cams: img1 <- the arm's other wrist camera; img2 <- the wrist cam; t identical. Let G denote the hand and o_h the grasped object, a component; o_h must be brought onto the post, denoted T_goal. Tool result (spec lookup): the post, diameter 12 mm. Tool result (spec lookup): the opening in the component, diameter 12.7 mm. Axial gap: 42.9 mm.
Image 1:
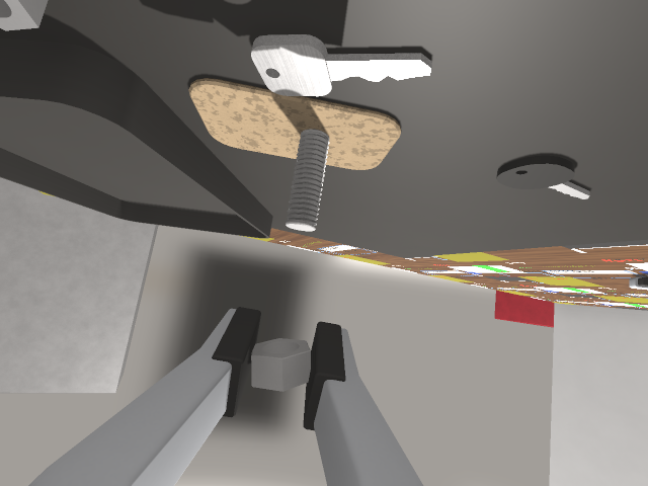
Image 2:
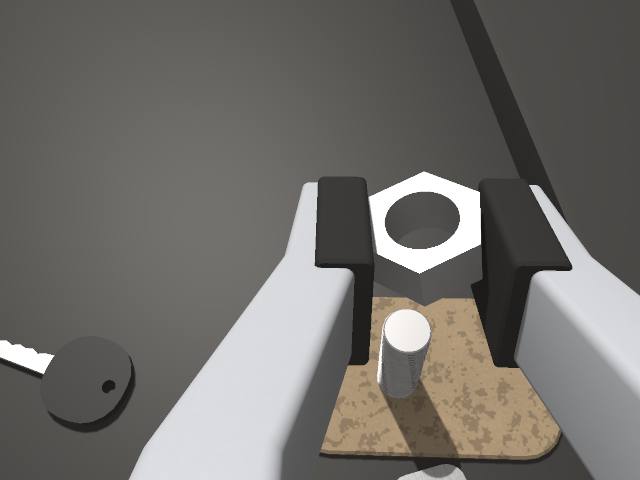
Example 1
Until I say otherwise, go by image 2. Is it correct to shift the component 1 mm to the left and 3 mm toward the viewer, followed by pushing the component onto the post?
No. That move goes the wrong way. Swing the component's rear end 12° to the right and 6° toward the viewer, pivoting on its leading end. Shift the component 1 mm to the left and 3 mm away from the viewer. Then guide it straight on.
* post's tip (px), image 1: (300, 227)
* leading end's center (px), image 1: (280, 347)
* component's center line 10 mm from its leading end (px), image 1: (281, 376)
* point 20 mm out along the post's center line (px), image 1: (291, 281)
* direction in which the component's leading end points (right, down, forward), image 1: [-0.02, -1.00, 0.00]
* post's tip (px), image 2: (407, 330)
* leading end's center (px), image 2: (427, 255)
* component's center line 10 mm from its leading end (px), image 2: (421, 220)
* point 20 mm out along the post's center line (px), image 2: (414, 294)
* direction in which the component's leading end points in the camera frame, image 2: [0.21, 0.61, 0.76]
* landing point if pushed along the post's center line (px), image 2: (408, 341)
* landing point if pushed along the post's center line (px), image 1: (300, 226)
